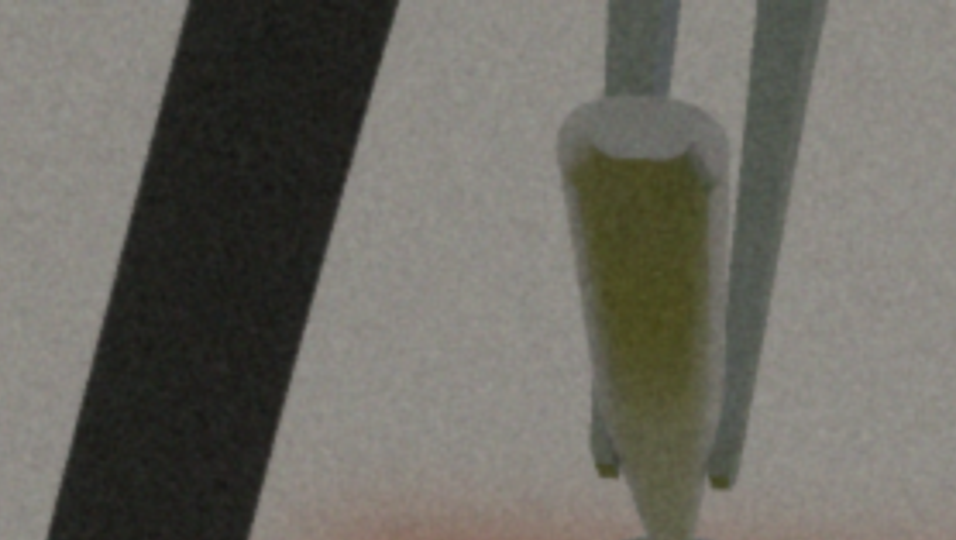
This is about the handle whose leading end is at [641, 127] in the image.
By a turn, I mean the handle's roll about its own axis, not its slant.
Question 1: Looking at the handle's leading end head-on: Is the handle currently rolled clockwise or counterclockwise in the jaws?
Counterclockwise
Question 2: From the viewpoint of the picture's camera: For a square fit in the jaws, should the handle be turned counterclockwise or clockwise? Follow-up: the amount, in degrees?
Clockwise, 6 degrees
